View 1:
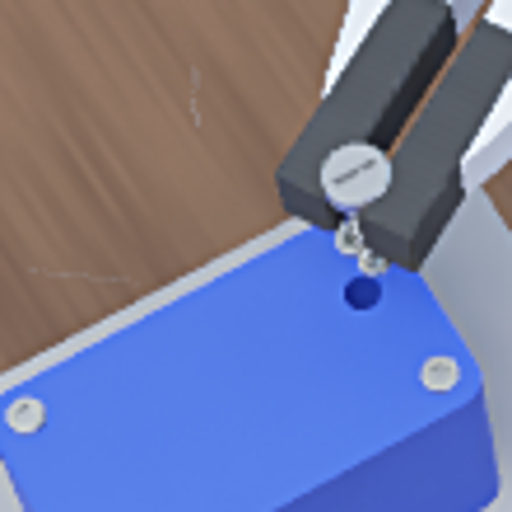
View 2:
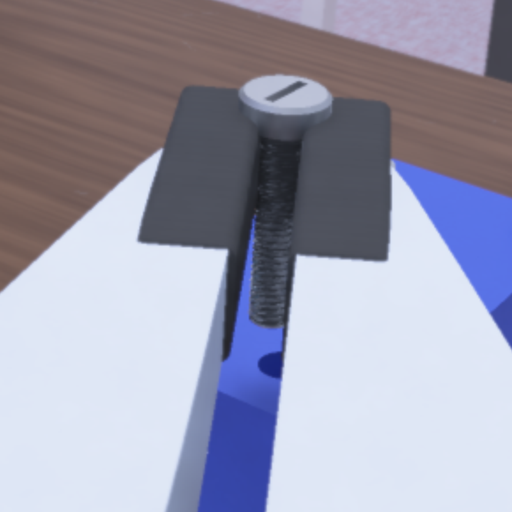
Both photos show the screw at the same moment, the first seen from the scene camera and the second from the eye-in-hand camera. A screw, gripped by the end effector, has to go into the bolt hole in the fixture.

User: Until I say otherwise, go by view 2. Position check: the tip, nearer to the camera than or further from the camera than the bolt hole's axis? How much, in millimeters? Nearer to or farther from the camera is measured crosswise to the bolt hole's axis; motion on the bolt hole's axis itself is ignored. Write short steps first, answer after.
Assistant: View 2: tip at (270, 318), bolt hole at (282, 365)
View 1: tip at (375, 261), bolt hole at (362, 292)
Let g be the gap along the axis, d the offset away from view 2's camera, and s the offset to the right in view 2
s ≈ -1.7 mm
In view 2 it looks 4.9 mm out along the axis: 0.84 g + 0.55 d = 4.9
In view 1 it looks 3.9 mm out along the axis: 0.46 g - 0.68 d + 0.57 s = 3.9
Solving: g = 7.3 mm, d = -2.2 mm
So: nearer, 2.2 mm
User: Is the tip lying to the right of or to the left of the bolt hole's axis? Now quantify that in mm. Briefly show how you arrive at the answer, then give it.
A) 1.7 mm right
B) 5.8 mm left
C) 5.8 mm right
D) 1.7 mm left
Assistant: Tip at (270, 318), bolt hole at (282, 365)
Gap along the axis ≈ 7.3 mm
Pushed straight in, it lands at (266, 375)
Its miss has a component of 15.0 px to the left
Scale that way ≈ 9.04 px/mm
Offset = 15.0 / 9.04 = 1.7 mm
So: D
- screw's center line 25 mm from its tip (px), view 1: (357, 177)
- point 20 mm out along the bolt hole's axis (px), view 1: (348, 227)
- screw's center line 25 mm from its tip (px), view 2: (285, 106)
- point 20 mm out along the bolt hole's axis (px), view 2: (294, 205)
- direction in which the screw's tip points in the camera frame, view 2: [-0.09, 0.91, 0.40]
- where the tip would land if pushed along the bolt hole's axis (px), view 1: (380, 285)
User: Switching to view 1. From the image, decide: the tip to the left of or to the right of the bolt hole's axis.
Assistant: right
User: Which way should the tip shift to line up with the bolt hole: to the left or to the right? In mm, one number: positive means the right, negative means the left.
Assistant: -2.7
